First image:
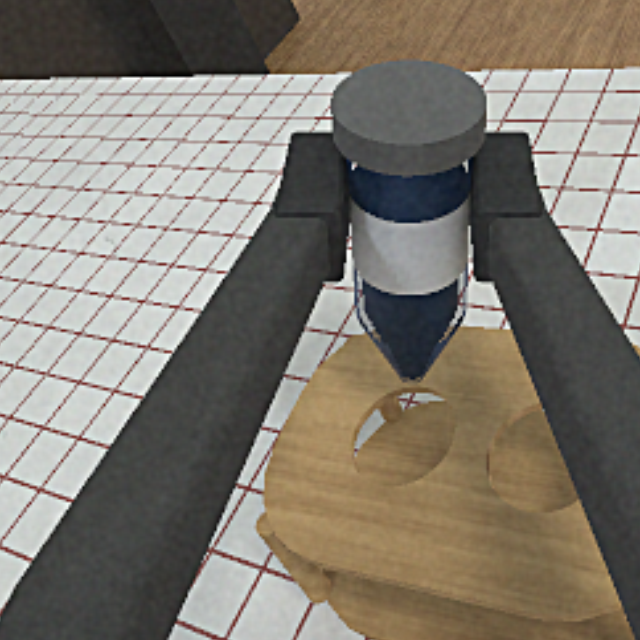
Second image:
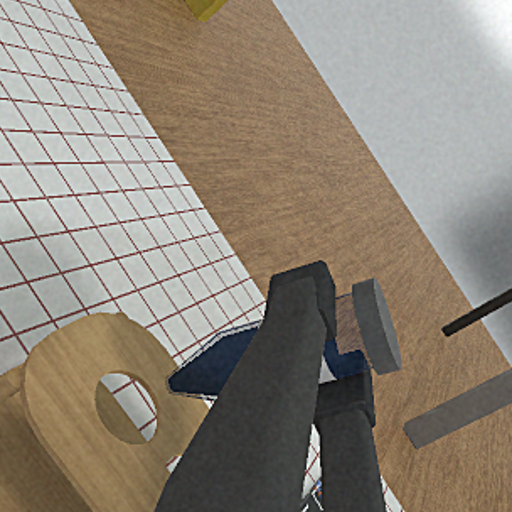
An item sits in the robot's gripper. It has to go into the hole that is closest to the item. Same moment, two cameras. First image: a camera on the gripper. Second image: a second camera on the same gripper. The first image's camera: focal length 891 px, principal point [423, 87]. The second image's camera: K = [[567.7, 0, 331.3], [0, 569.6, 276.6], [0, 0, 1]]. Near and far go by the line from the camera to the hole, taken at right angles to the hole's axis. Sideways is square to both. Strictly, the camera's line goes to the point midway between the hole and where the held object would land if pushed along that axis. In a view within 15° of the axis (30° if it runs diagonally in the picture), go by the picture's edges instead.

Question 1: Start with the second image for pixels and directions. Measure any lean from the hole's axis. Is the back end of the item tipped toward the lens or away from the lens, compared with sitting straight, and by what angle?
Away from the lens, 9.7°
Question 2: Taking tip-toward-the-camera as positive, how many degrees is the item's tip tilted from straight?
9.7 degrees
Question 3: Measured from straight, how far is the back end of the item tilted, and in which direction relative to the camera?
9.7°, away from the camera
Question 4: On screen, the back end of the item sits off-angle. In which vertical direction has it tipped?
Down
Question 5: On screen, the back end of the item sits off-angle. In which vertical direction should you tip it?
Up
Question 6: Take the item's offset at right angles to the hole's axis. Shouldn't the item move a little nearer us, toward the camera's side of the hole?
Yes
